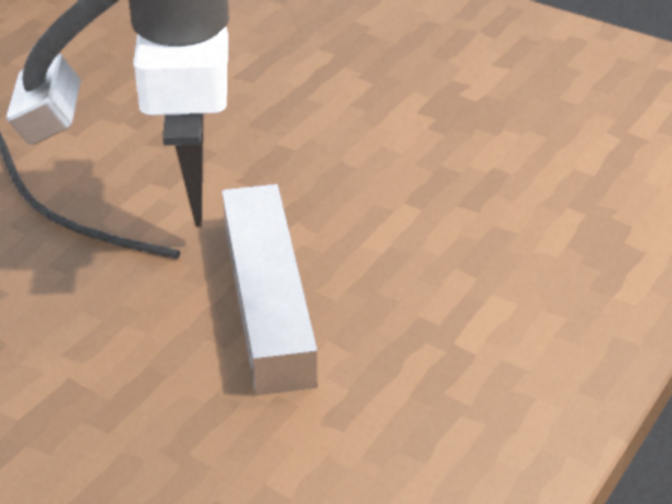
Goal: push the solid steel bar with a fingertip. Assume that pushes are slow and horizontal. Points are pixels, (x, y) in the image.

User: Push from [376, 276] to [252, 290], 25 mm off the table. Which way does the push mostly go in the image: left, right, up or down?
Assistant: left

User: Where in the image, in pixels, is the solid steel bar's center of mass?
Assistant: [267, 283]

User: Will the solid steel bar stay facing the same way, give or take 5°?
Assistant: No.
